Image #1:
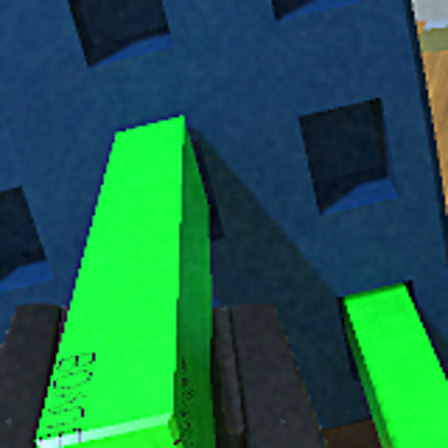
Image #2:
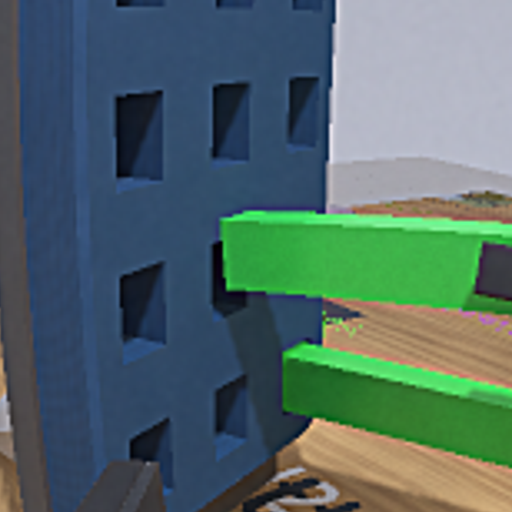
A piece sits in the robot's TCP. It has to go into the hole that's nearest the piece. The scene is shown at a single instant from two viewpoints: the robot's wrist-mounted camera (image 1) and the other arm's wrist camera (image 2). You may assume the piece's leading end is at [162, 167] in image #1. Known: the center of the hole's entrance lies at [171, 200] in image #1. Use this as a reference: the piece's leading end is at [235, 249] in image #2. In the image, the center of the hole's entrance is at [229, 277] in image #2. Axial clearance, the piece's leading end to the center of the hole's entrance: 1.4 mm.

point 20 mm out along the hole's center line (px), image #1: [175, 258]
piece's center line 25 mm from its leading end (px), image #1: [157, 223]
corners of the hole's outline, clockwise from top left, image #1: [116, 161], [199, 140], [225, 238], [145, 257]
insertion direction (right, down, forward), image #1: [0.00, -0.49, 0.87]
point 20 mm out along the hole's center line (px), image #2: [310, 291]
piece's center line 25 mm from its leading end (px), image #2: [338, 255]
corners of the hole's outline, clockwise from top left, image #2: [211, 244], [247, 231], [247, 307], [212, 323]
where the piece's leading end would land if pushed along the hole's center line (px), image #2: [230, 248]
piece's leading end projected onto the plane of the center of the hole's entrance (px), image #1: [162, 164]
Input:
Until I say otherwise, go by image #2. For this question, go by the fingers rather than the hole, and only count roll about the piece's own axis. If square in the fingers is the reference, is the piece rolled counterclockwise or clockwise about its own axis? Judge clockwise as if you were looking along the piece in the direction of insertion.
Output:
counterclockwise
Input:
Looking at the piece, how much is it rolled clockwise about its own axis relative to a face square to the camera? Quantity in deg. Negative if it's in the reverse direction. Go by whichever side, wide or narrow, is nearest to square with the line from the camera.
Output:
-14.0
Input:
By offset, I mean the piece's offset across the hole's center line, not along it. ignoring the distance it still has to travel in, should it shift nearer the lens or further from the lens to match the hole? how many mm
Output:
further from the lens, 2 mm
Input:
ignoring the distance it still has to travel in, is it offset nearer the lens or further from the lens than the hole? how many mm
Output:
nearer the lens, 2 mm
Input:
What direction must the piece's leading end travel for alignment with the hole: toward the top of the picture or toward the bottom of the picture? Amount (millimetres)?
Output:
6 mm down
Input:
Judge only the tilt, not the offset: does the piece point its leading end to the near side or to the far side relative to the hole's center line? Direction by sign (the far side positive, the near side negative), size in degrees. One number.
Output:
2.7
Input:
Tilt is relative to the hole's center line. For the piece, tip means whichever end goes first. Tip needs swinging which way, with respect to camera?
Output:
Toward the camera.
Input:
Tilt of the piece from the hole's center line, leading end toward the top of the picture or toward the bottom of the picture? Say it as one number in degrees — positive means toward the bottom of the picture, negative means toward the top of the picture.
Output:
4.9
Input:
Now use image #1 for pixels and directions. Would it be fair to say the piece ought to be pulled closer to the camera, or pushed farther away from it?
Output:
pushed
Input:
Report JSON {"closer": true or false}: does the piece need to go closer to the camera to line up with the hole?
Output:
{"closer": false}
